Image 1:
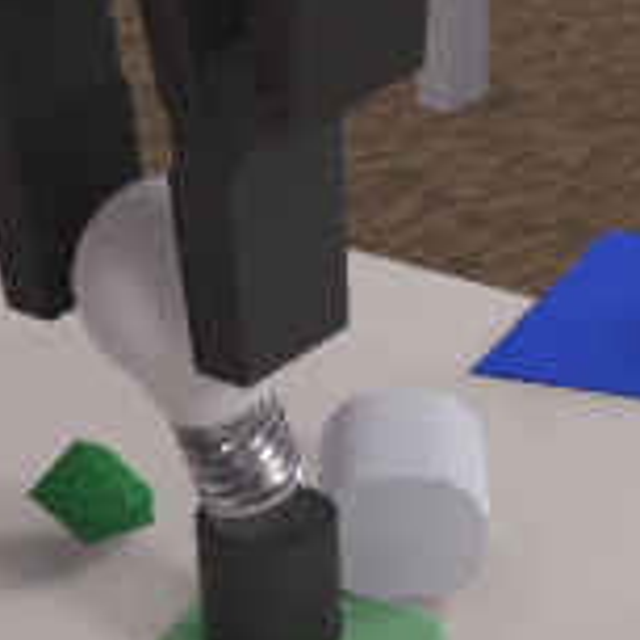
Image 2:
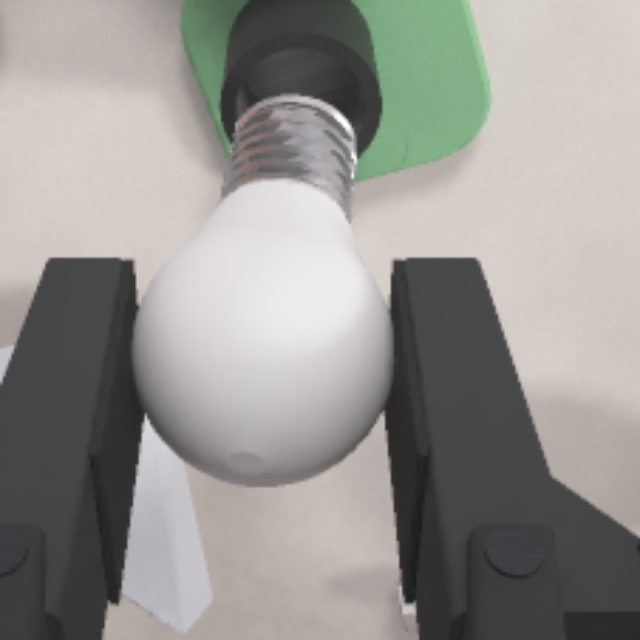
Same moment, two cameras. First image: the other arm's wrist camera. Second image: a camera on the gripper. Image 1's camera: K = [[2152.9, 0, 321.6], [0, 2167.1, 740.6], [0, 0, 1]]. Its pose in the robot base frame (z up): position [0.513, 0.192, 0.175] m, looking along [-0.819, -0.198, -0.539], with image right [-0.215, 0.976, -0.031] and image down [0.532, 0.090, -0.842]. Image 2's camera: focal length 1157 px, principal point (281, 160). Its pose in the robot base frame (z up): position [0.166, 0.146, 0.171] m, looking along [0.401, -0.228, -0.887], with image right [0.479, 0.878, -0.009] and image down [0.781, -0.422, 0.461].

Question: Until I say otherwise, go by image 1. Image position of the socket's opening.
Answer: (266, 514)
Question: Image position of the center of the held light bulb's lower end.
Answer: (252, 485)
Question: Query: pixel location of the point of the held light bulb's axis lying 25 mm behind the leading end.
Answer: (200, 345)
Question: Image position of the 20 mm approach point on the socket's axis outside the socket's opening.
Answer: (260, 393)
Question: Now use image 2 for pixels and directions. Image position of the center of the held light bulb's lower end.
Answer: (295, 139)
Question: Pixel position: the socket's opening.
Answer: (300, 108)
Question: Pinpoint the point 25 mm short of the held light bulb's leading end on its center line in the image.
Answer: (274, 279)
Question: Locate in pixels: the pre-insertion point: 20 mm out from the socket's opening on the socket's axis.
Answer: (301, 177)
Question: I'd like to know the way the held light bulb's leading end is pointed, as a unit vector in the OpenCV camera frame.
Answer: [0.11, -0.67, 0.73]
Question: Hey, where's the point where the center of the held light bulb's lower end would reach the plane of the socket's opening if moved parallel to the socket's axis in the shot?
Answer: (295, 122)
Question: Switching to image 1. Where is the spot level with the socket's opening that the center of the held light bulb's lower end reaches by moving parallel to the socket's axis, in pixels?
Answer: (254, 518)
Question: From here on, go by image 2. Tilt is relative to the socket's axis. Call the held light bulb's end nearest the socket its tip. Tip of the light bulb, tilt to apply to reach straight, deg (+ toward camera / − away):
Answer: -15°
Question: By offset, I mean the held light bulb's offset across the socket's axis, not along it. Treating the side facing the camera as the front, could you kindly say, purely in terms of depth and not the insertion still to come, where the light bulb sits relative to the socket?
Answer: Behind it
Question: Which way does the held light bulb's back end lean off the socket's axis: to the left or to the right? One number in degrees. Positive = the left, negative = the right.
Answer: 6
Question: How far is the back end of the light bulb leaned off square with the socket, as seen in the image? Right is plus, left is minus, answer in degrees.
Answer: -6°
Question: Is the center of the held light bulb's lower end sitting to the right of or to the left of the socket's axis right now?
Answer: left
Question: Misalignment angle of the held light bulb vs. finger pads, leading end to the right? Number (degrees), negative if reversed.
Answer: 6
